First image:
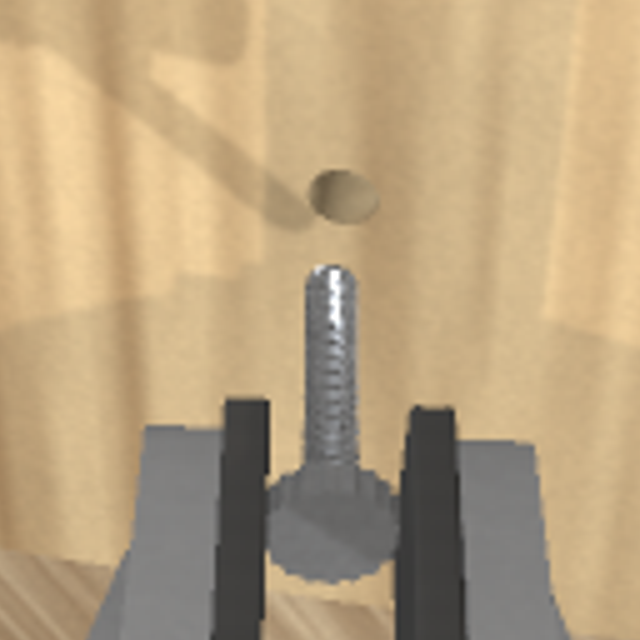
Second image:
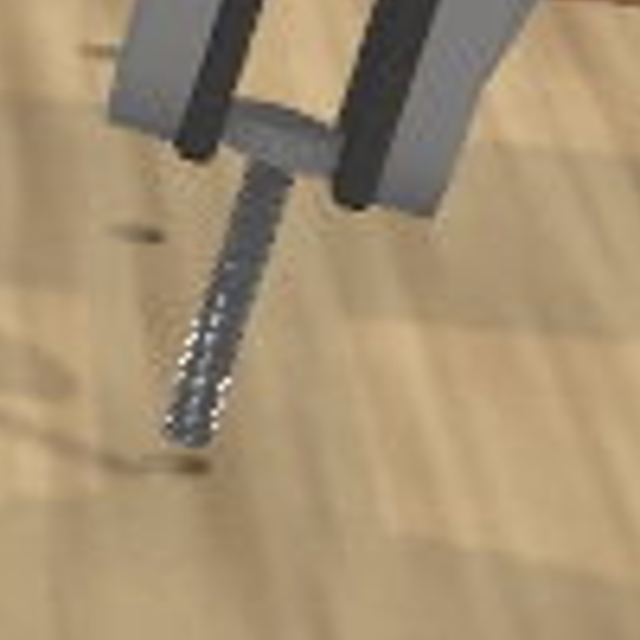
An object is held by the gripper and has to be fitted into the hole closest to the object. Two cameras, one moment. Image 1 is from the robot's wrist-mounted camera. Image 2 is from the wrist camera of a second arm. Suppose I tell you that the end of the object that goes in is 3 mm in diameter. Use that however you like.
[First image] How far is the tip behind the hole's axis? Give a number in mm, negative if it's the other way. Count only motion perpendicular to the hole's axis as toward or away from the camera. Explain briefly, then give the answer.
The first image: tip at (331, 282), hole at (343, 197)
The second image: tip at (184, 439), hole at (176, 463)
Let g be the gap along the axis, d the offset away from the first image's camera, and s the offset to the right in the first image
s ≈ 0.5 mm
In the first image it looks 4.9 mm out along the axis: 0.68 g + 0.73 d = 4.9
In the second image it looks 1.5 mm out along the axis: 0.94 g - 0.34 d - 0.02 s = 1.5
Solving: g = 3.0 mm, d = 3.9 mm
Final answer: +3.9

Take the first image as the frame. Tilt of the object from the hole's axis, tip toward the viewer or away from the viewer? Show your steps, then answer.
Tip at (331, 282)
10 mm back along its center line: (331, 405)
If it were straight, that would be at (298, 409)
The difference has a component of 9.7 px toward the viewer
At about 12.29 px/mm, that's 9.7 / 12.29 = 0.8 mm
Its tail end leans asin(0.8 / 10) = 5° that way, so its tip points away from the viewer
Final answer: Away

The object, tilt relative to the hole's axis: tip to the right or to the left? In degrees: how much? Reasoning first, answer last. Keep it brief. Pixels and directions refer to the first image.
Tip at (331, 282)
10 mm back along its center line: (331, 405)
If it were straight, that would be at (298, 409)
The difference has a component of 30.4 px to the right
At about 18.44 px/mm, that's 30.4 / 18.44 = 1.6 mm
Its tail end leans asin(1.6 / 10) = 9° that way, so its tip points to the left
Final answer: Left, 9 deg
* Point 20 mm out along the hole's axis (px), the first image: (275, 457)
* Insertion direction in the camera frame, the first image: [0.25, -0.61, 0.75]
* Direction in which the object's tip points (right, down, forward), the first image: [0.08, -0.58, 0.81]
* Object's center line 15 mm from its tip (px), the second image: (261, 197)
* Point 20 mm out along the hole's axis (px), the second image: (219, 138)
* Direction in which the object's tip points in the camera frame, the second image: [-0.31, 0.88, 0.35]
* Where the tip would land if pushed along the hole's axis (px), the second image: (178, 487)
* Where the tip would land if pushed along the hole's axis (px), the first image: (340, 247)
